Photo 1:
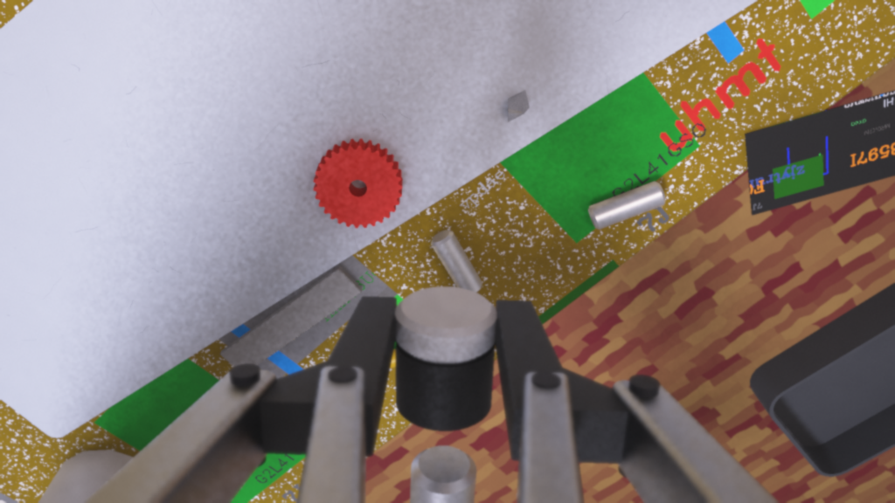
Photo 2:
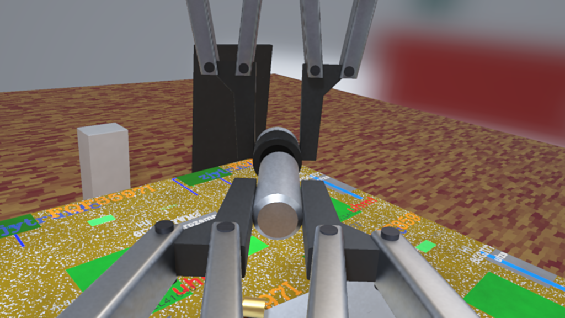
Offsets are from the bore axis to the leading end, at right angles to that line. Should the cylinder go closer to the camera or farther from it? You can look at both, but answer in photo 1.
Farther
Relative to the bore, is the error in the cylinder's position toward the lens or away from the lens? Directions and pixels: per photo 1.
Toward the lens
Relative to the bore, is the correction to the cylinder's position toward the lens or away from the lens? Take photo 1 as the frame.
Away from the lens
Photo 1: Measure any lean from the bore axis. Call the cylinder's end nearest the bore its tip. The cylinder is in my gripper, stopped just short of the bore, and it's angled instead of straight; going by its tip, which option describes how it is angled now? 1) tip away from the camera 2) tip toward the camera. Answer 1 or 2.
2
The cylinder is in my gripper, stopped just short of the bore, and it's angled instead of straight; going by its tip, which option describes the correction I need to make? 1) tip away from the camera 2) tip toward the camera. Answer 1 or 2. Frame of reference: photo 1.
1
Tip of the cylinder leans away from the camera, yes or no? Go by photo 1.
No
